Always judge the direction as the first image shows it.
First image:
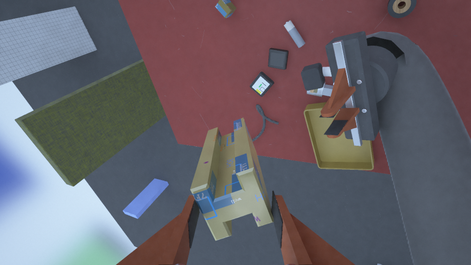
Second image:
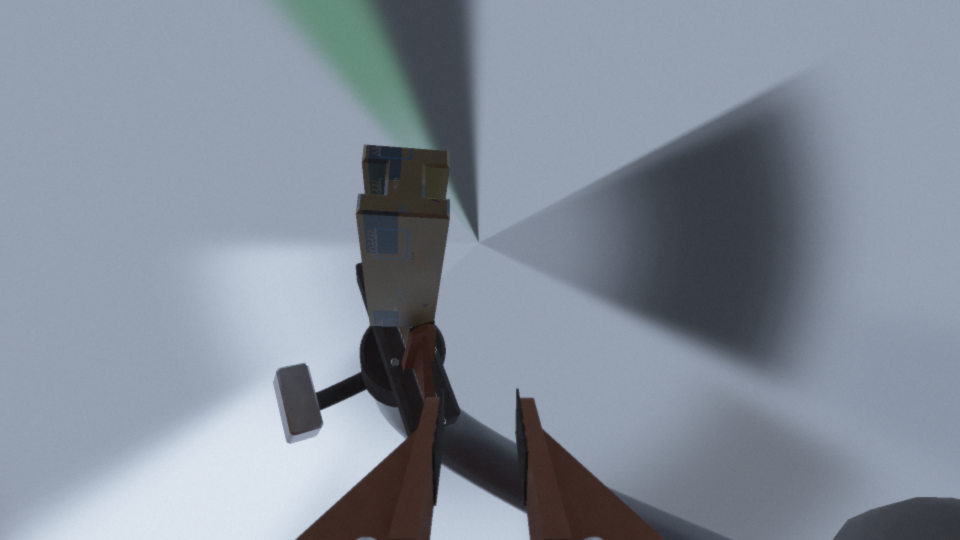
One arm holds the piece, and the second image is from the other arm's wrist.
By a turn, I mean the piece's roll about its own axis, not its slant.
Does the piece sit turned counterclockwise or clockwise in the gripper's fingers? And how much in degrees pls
20.6 degrees counterclockwise
